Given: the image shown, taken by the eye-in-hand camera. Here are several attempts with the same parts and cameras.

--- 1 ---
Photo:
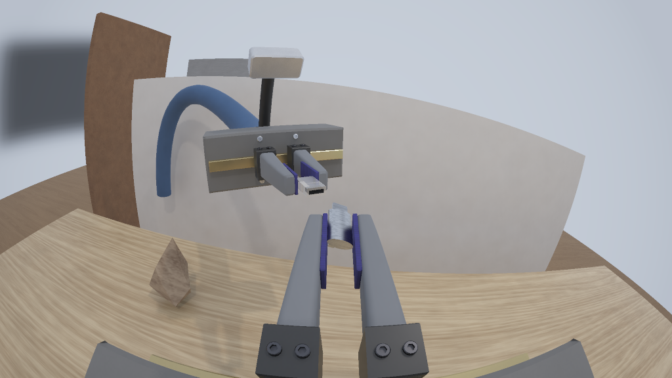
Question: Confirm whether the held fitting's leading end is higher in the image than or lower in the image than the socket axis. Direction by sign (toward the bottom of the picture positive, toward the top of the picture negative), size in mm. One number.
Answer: 1.9
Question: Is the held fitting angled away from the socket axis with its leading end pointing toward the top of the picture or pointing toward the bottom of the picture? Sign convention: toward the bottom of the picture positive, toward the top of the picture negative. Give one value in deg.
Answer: -15
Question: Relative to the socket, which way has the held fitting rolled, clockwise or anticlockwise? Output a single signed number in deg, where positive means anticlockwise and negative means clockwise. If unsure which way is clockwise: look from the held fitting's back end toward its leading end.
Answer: -18
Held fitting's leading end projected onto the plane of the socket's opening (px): [325, 193]
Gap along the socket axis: 19.6 mm

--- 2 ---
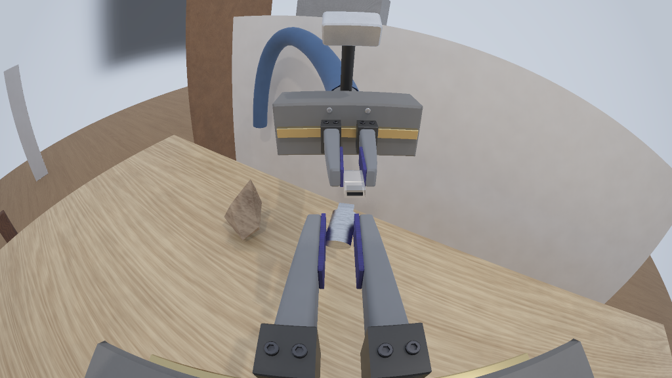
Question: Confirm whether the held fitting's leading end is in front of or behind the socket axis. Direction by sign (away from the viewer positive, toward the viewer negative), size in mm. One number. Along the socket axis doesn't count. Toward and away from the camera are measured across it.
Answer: -3.6
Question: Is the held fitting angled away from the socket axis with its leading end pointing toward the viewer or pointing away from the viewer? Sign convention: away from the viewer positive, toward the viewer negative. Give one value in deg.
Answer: -2
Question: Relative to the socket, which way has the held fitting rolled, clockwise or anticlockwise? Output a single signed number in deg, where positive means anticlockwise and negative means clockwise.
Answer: 0
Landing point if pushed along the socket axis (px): [345, 189]
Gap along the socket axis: 13.6 mm

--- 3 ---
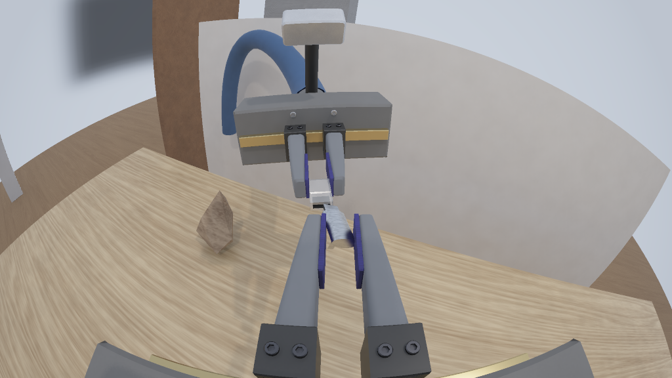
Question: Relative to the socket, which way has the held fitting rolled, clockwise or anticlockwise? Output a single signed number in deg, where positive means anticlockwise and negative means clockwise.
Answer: -22
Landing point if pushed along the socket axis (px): [329, 205]
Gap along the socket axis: 0.7 mm

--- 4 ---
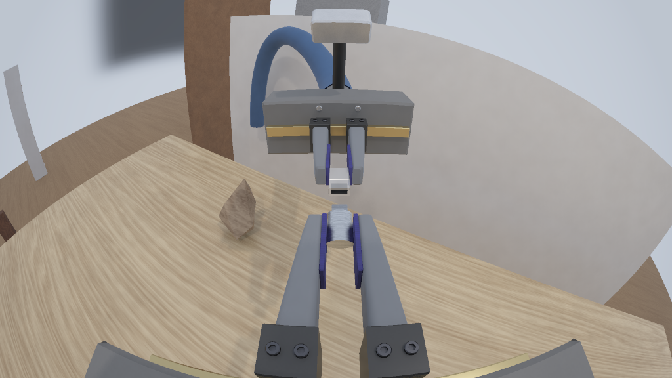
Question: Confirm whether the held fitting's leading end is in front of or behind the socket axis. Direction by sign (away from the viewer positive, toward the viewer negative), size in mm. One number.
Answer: 0.0
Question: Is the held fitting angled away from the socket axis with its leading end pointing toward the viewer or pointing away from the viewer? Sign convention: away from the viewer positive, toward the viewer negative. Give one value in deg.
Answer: 0
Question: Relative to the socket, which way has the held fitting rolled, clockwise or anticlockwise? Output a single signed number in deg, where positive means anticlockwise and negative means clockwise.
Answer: 0
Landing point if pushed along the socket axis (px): [339, 192]
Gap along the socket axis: 12.0 mm

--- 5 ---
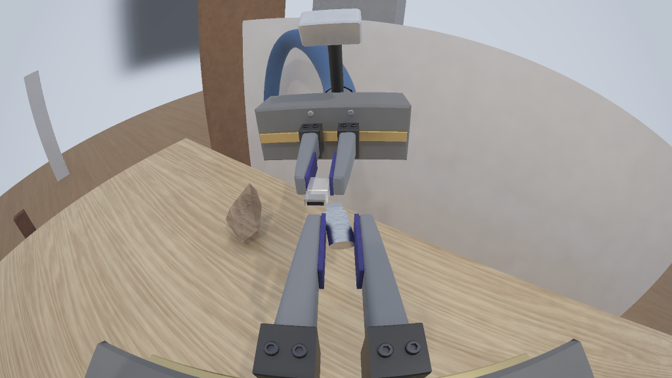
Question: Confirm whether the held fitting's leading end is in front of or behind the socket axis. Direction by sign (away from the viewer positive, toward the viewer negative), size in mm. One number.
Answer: -4.0
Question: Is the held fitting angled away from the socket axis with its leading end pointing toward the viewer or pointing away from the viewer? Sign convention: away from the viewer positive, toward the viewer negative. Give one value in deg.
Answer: -2
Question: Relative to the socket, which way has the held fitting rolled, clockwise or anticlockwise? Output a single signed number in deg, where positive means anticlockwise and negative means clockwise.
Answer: -6
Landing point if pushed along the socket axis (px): [333, 201]
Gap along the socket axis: 2.2 mm

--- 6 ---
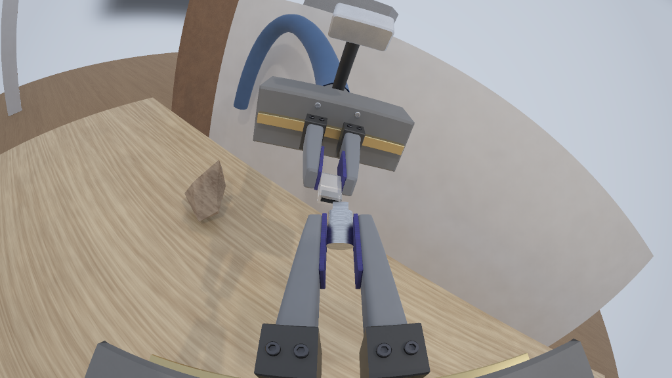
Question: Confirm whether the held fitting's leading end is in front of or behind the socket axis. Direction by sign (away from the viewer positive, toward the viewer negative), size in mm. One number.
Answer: 0.8
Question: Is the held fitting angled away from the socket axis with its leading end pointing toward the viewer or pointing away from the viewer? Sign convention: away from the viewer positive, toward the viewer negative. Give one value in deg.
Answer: -7
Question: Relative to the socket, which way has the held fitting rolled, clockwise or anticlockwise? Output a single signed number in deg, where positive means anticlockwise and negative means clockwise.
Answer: 14
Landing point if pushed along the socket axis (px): [340, 202]
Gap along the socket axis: 0.3 mm

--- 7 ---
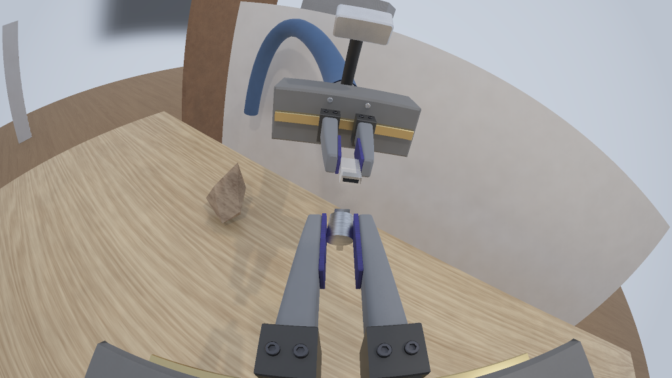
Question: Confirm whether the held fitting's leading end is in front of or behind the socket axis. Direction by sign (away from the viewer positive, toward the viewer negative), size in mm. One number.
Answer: 6.4
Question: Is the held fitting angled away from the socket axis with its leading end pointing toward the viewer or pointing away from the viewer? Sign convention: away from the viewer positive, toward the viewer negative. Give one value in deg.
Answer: 11
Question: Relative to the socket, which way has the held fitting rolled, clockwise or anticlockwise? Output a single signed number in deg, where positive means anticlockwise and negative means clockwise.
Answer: 8
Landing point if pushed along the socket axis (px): [341, 190]
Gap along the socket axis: 18.5 mm

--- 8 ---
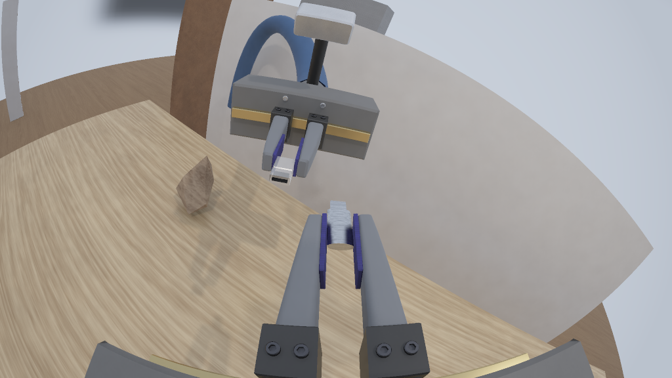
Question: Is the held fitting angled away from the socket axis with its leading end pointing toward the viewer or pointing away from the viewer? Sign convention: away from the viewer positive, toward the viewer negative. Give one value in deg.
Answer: -8
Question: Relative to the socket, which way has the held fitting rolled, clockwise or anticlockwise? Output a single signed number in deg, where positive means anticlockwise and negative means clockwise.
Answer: 3
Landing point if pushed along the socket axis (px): [337, 185]
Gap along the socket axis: 16.0 mm
